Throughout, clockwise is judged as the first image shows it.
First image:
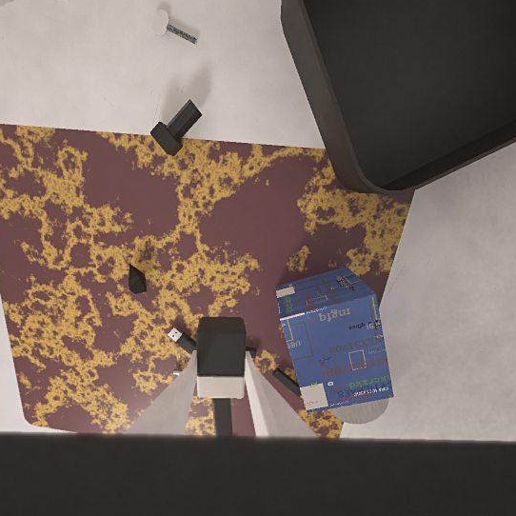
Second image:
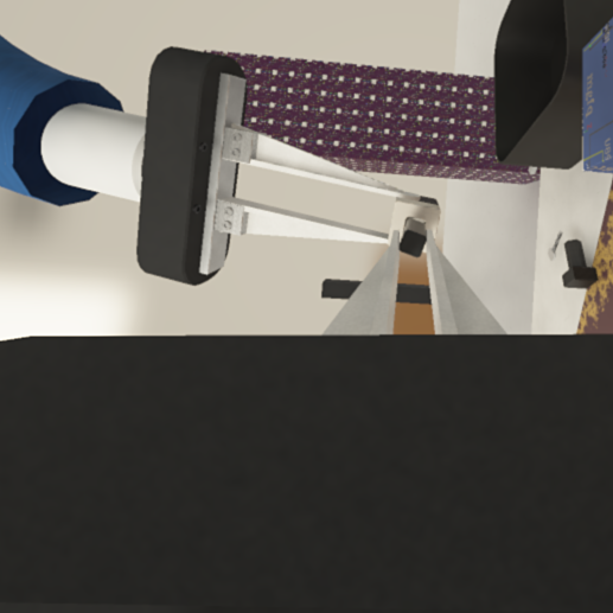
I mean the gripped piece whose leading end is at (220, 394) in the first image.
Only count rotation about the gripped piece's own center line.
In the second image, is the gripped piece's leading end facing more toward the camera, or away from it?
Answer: away
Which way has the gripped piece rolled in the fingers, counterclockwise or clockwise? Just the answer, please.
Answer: counterclockwise
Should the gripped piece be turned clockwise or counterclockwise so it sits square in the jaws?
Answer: clockwise
